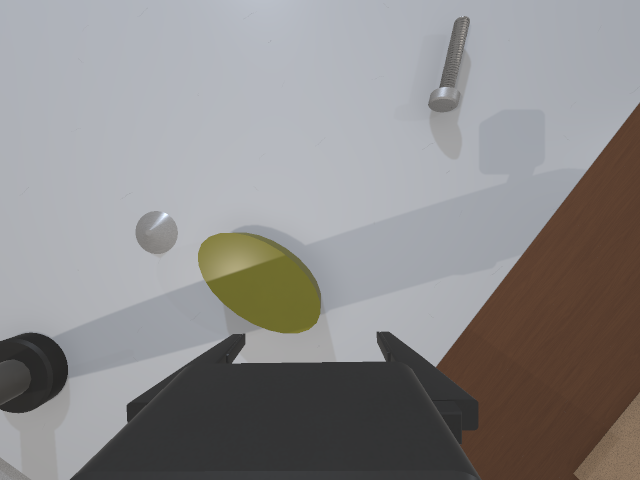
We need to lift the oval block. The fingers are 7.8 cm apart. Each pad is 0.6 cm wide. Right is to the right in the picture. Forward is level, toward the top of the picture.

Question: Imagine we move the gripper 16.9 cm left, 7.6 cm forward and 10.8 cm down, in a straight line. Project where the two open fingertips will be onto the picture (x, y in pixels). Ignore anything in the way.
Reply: [117, 219] and [191, 217]

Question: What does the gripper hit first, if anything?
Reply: Nothing
